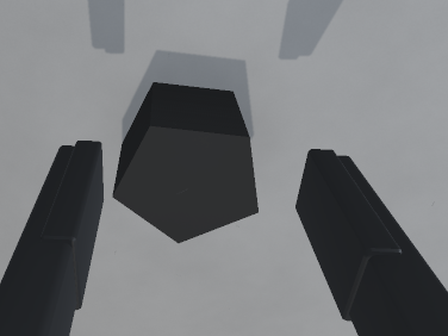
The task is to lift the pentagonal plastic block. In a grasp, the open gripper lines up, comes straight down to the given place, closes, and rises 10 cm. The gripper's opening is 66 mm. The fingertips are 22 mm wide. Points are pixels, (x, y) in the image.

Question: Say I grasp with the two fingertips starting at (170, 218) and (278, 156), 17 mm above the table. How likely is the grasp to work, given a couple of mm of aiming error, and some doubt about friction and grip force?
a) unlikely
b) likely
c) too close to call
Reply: b
